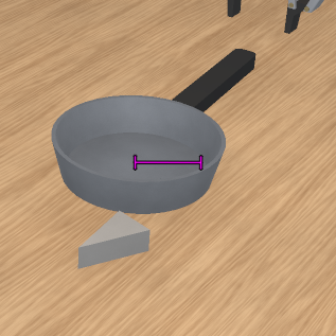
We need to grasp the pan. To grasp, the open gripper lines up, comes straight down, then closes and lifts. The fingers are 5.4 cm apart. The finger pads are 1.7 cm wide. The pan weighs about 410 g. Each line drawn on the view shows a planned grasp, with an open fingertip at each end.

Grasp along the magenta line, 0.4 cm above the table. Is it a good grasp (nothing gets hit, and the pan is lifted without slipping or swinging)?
No.
